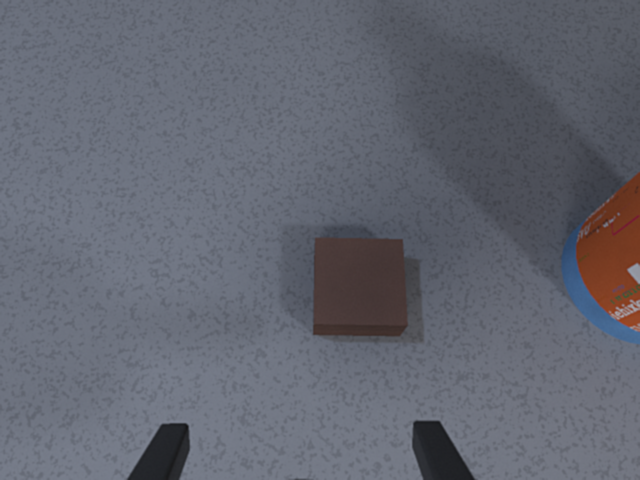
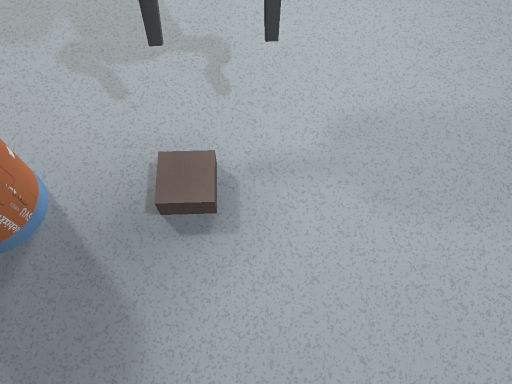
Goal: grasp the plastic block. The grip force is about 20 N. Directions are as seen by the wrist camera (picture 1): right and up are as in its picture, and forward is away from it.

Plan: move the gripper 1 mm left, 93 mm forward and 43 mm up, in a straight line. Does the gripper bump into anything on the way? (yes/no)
yes

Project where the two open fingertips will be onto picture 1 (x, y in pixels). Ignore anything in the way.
(238, 267) and (375, 266)
